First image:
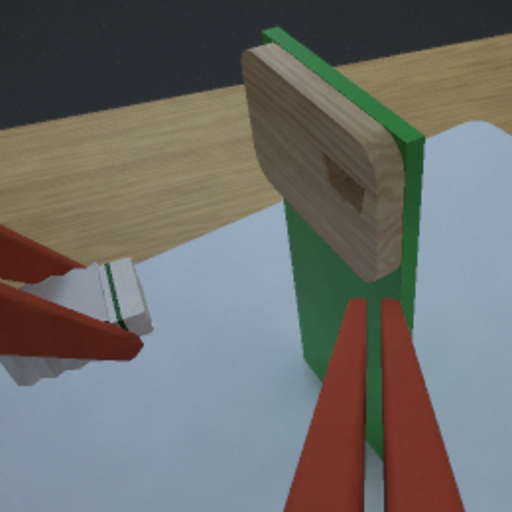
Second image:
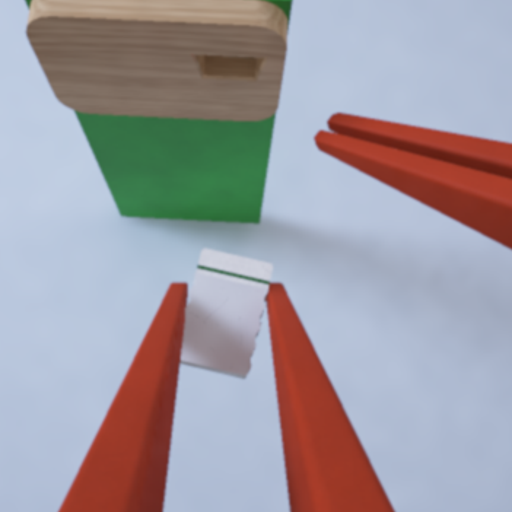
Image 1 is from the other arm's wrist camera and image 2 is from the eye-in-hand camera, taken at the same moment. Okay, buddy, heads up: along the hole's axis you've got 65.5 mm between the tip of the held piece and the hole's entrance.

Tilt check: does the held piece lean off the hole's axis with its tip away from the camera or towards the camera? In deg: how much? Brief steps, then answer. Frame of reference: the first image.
If it were straight, the held piece would be seen about 85° from end-on
It's seen about 94° from end-on
Its rear end leans 94 - 85 = 9° away from the camera, so its tip points towards the camera
So: 9 deg towards

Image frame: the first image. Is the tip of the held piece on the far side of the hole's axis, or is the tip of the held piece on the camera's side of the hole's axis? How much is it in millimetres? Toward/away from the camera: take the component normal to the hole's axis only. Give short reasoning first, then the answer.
The first image: tip at (142, 296), hole at (342, 185)
The second image: tip at (237, 260), hole at (229, 68)
Let g be the gap along the axis, d the offset away from the first image's camera, and s the offset downward in the first image
s ≈ 6.7 mm
In the first image it looks 58.8 mm out along the axis: 0.91 g + 0.41 d - 0.01 s = 58.8
In the second image it looks 6.1 mm across the axis (right is positive): -0.71 d + 0.7 s = 6.1
Solving: g = 65.6 mm, d = -2.0 mm
So: 2.0 mm to the camera's side

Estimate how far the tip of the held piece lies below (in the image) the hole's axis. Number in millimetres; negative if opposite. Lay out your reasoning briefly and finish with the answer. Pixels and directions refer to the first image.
Tip at (142, 296), hole at (342, 185)
Gap along the axis ≈ 65.5 mm
Pushed straight in, it lands at (353, 205)
Its miss has a component of 22.6 px down in the image
Scale that way ≈ 3.35 px/mm
Offset = 22.6 / 3.35 = 6.7 mm
So: 6.7

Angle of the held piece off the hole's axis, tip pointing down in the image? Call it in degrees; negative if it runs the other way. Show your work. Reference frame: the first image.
Tip at (142, 296)
10 mm back along its center line: (103, 309)
If it were straight, that would be at (104, 313)
The difference has a component of 3.7 px up in the image
At about 3.97 px/mm, that's 3.7 / 3.97 = 0.9 mm
Its rear end leans asin(0.9 / 10) = 5° that way, so its tip points down in the image
So: 5

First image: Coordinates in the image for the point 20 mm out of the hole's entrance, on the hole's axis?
(284, 209)

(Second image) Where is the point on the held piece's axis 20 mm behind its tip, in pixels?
(222, 324)

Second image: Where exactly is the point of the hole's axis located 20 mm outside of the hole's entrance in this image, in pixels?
(226, 121)

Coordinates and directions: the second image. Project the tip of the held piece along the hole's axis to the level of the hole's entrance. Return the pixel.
(247, 75)
